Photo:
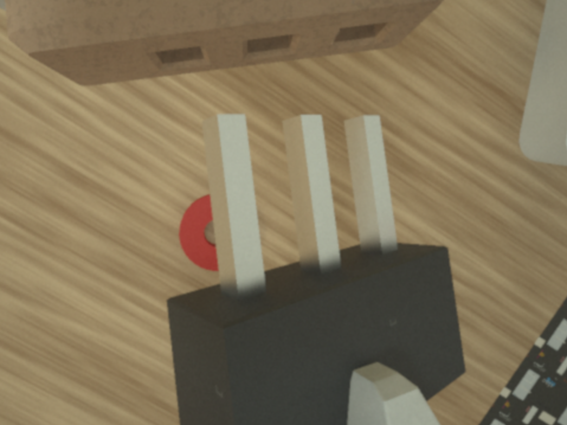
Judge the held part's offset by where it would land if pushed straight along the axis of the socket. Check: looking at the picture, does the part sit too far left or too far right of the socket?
Too far right
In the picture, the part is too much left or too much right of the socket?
Too much right
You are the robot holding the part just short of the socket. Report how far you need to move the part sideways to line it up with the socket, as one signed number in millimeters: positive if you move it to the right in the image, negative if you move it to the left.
-2.9 mm
